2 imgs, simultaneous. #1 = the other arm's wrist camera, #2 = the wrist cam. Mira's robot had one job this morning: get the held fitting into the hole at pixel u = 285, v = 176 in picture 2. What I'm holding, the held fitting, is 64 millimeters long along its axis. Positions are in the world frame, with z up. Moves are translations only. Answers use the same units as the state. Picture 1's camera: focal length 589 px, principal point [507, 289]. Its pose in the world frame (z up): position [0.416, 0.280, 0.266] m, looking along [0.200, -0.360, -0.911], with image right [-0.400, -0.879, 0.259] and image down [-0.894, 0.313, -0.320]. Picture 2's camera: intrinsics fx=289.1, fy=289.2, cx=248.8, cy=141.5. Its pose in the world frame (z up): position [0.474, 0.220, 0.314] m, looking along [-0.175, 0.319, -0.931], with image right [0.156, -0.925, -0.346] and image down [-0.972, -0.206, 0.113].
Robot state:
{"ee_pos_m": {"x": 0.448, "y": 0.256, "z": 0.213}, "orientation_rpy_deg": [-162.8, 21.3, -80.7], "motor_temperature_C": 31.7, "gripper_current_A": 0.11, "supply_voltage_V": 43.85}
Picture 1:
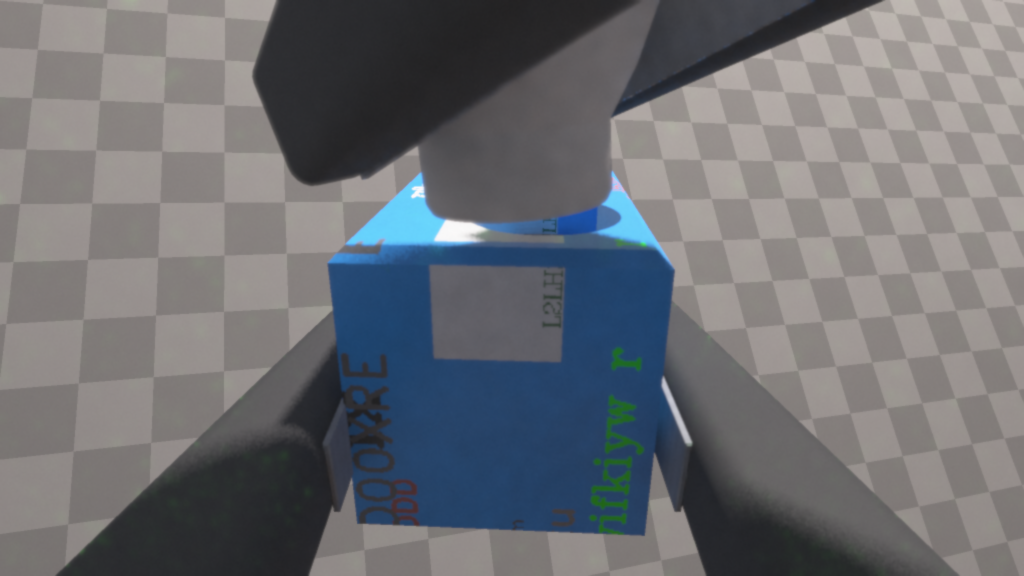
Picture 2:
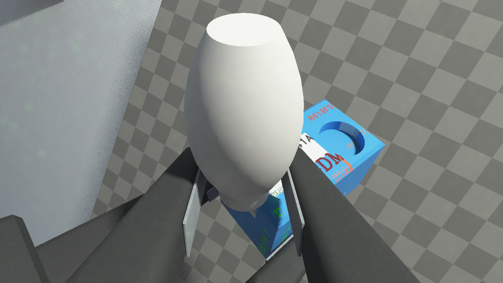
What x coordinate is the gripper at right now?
0.448

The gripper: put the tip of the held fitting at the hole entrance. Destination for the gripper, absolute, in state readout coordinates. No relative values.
{"x": 0.452, "y": 0.245, "z": 0.195}
